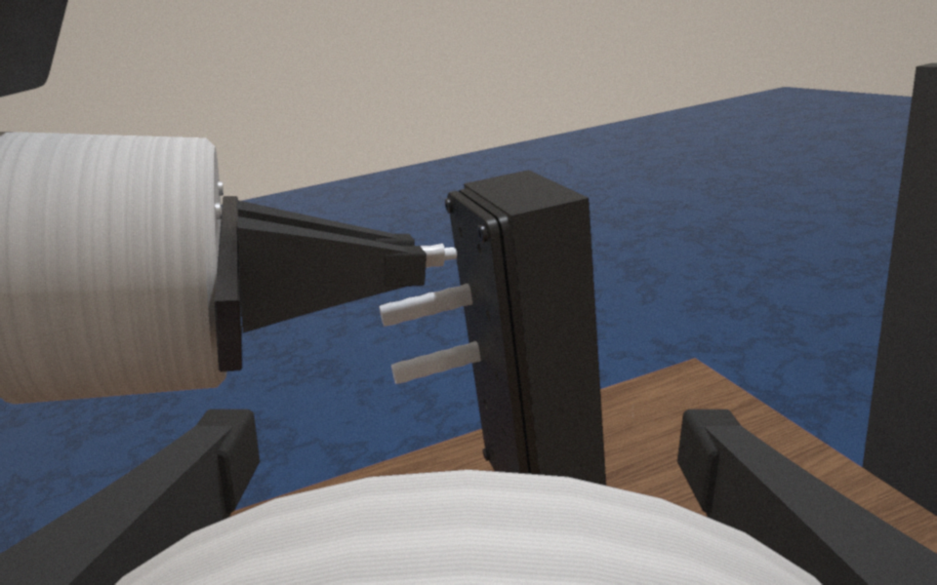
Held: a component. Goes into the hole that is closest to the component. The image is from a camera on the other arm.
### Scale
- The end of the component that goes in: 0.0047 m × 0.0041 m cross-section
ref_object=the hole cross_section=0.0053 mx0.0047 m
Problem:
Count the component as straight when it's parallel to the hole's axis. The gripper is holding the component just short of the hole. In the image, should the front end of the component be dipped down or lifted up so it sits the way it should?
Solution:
up
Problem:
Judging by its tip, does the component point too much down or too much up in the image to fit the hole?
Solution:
down
